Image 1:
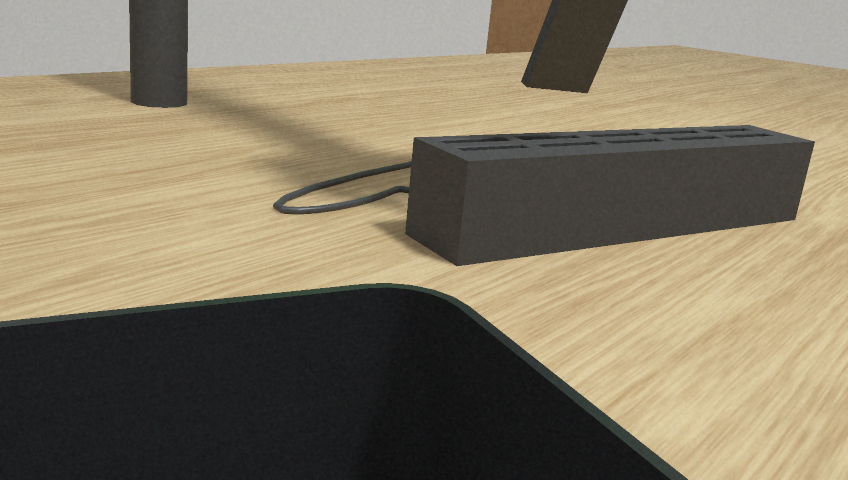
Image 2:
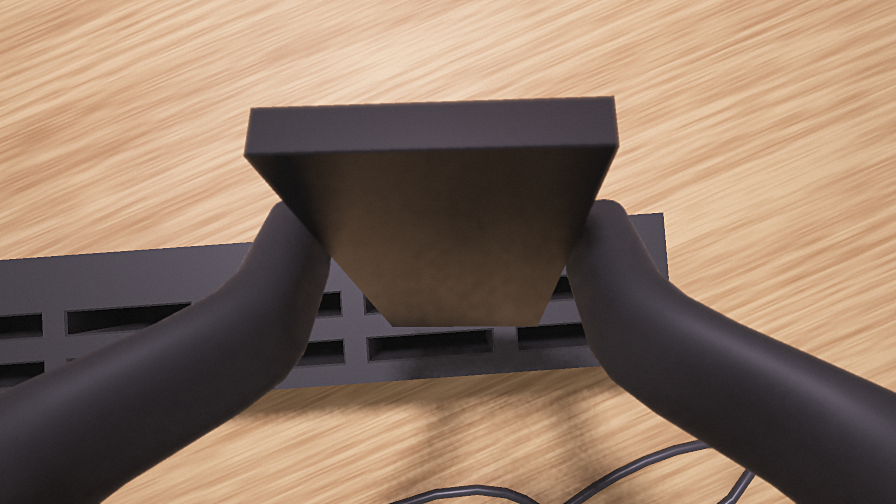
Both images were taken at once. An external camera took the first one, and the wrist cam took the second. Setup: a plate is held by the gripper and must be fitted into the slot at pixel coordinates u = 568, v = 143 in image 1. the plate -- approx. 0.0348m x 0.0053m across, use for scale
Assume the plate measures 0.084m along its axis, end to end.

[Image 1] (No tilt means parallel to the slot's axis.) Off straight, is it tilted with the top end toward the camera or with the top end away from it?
Top toward
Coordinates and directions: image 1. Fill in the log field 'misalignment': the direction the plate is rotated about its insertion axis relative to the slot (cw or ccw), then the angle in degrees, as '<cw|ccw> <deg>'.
cw 4.1
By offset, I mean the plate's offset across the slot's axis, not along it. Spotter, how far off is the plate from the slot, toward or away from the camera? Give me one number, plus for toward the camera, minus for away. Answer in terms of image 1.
+4 mm
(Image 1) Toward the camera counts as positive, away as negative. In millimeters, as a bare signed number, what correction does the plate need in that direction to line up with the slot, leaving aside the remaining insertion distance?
-4
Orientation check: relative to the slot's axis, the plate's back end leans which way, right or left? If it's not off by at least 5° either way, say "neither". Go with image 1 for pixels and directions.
Right
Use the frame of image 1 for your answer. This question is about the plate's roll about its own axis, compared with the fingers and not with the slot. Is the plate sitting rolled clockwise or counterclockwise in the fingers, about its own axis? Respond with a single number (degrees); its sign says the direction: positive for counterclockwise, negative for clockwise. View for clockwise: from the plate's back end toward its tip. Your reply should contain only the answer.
-0.6
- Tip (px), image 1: [554, 87]
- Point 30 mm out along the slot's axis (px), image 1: [577, 78]
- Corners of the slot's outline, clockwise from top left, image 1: [533, 143], [591, 140], [601, 143], [542, 146]
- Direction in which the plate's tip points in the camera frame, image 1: [-0.28, 0.80, 0.52]
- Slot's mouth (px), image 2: [427, 297]
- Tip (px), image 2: [464, 315]
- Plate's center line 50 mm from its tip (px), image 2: [451, 247]
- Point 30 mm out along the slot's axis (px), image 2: [422, 304]
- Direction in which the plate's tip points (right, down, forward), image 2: [0.07, 0.32, 0.94]
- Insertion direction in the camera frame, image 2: [0.00, 0.03, 1.00]
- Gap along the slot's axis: 25 mm
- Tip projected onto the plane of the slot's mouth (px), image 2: [461, 308]
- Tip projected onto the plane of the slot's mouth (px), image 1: [546, 142]
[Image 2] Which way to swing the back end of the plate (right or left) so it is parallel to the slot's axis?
Right
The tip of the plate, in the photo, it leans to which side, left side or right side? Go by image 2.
right
